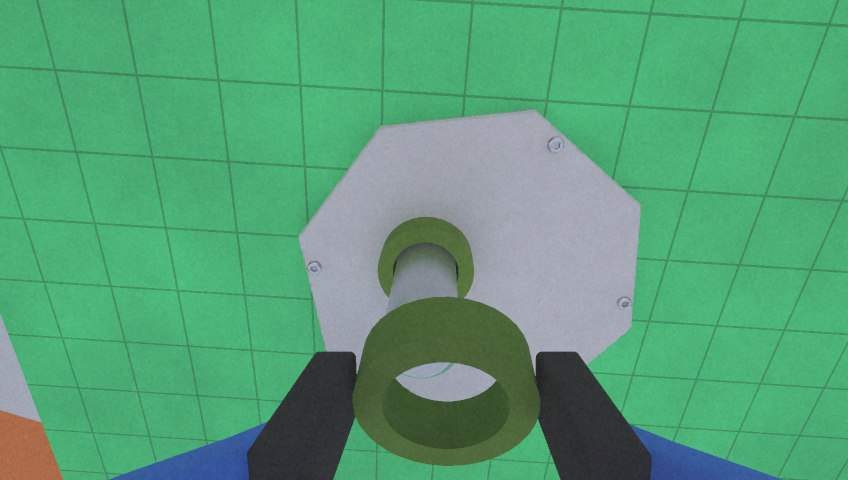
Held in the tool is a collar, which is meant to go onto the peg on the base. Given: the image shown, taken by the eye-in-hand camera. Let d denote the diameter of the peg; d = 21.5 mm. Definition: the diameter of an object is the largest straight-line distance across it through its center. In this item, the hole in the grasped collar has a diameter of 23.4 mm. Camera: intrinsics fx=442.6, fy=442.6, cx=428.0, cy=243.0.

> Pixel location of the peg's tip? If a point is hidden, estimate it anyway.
[419, 350]

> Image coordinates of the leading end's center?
[445, 362]

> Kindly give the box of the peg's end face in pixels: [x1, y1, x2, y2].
[386, 322, 453, 377]

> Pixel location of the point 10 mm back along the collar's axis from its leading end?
[445, 402]

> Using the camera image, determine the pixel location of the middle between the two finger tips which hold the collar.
[445, 381]

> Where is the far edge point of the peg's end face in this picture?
[419, 377]

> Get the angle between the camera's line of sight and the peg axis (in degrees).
37.0

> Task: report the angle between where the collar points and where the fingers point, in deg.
20.5

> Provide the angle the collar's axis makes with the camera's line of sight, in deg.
45.4

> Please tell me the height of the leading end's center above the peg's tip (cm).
2.13

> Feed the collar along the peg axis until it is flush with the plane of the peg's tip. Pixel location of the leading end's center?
[445, 307]

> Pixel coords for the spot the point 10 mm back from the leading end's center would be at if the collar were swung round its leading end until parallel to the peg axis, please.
[446, 397]

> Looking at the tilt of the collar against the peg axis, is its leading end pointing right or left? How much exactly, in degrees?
0.4° right

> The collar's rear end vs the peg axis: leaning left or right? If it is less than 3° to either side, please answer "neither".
neither

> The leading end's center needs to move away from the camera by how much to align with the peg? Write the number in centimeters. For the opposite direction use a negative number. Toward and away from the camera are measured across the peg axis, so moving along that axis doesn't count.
1.33

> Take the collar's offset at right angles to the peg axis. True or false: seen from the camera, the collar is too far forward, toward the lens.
True

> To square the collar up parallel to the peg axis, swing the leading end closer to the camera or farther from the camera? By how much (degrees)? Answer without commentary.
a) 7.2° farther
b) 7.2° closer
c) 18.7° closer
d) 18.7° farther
a

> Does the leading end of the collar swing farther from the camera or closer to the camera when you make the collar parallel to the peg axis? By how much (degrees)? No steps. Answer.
7.2° farther
